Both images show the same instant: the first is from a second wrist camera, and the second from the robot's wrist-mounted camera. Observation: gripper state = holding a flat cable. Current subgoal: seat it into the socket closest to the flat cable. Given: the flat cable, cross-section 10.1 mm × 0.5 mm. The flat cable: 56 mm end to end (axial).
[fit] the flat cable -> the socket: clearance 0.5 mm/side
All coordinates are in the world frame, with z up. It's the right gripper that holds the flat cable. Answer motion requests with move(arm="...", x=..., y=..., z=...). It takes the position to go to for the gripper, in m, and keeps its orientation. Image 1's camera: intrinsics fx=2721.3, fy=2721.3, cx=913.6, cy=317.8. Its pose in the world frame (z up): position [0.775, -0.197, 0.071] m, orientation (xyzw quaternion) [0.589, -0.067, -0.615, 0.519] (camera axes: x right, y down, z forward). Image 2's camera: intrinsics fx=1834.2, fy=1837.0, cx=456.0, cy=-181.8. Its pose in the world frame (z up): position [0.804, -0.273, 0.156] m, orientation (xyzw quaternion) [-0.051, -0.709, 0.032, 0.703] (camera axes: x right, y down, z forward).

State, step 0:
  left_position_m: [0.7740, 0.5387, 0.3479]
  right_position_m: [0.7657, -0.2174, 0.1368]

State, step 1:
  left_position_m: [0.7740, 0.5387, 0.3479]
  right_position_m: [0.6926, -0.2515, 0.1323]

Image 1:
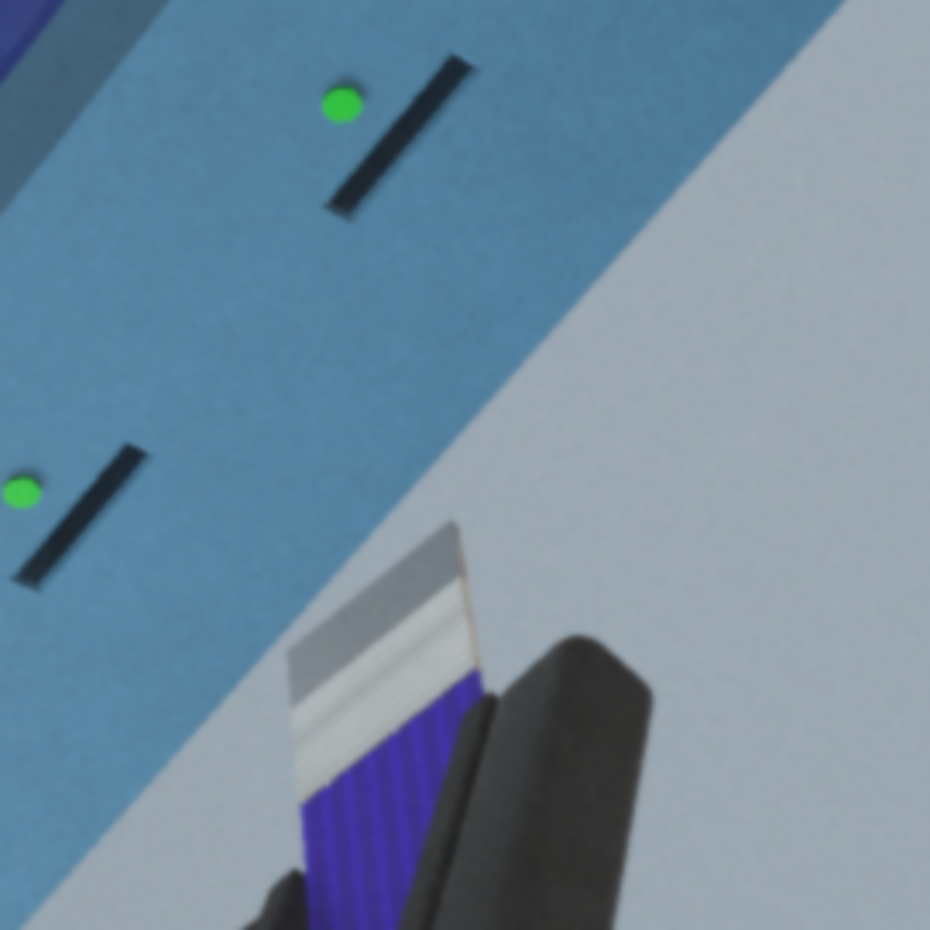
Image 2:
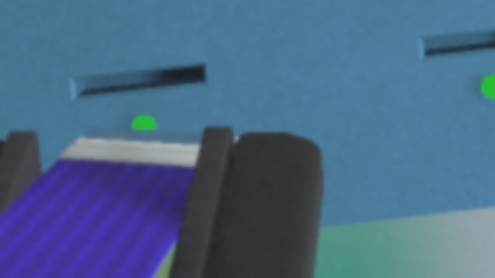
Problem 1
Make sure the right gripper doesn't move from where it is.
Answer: move(arm="right", x=0.6926, y=-0.2515, z=0.1323)

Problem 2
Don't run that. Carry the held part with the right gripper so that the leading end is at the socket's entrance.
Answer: move(arm="right", x=0.6631, y=-0.2509, z=0.1251)
